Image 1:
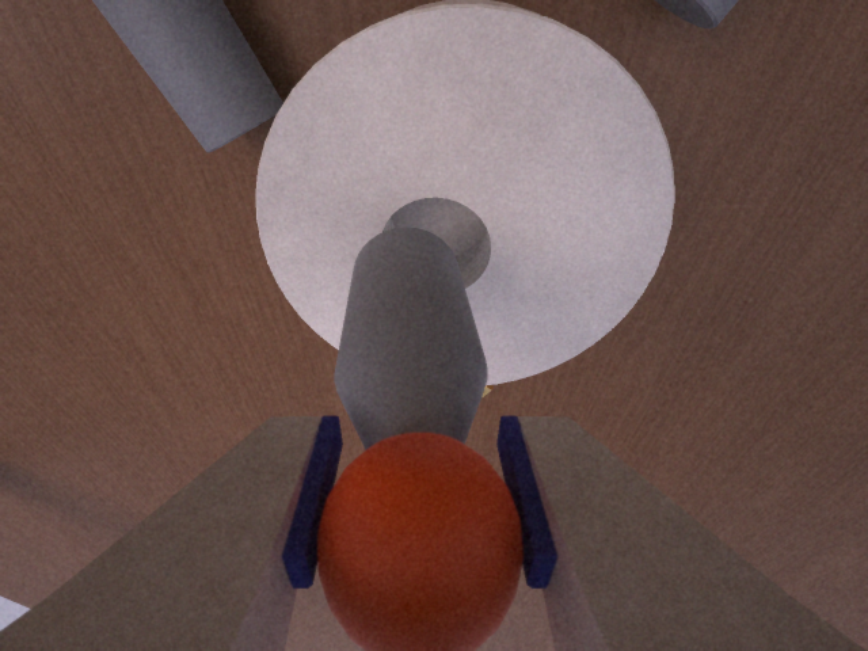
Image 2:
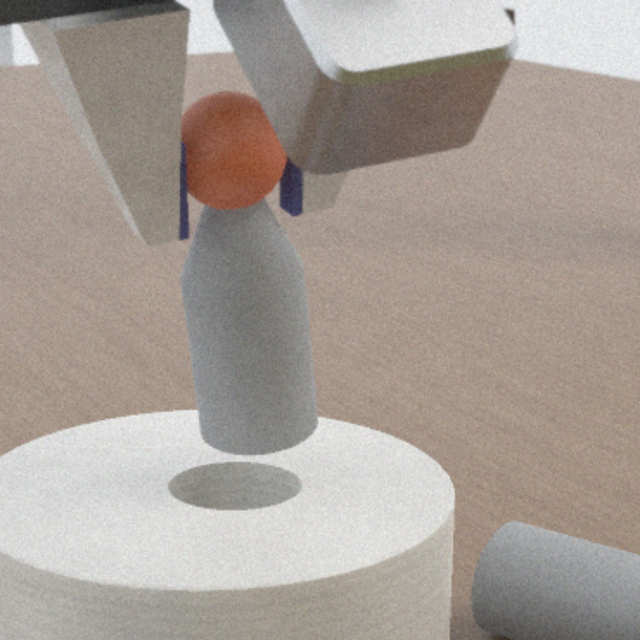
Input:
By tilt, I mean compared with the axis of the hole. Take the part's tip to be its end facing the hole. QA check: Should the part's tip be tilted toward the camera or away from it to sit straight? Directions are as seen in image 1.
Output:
The tip should be tilted 6° toward the camera.
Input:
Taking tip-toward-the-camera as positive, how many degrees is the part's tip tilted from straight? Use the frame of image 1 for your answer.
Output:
-6 degrees
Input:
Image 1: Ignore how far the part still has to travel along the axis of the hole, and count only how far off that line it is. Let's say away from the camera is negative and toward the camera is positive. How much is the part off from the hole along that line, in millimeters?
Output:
-1.3 mm
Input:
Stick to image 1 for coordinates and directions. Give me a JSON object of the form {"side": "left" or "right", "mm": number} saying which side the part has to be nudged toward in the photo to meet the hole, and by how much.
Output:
{"side": "right", "mm": 6.1}
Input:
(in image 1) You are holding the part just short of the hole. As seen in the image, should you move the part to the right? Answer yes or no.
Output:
Yes
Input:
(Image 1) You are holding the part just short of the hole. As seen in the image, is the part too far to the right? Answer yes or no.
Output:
No
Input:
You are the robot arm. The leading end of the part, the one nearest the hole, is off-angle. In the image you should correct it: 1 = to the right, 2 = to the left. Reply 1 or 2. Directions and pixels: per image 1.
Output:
1
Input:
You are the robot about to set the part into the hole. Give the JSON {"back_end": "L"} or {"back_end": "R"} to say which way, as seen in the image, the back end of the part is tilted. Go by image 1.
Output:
{"back_end": "R"}
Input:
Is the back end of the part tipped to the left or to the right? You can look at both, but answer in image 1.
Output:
right
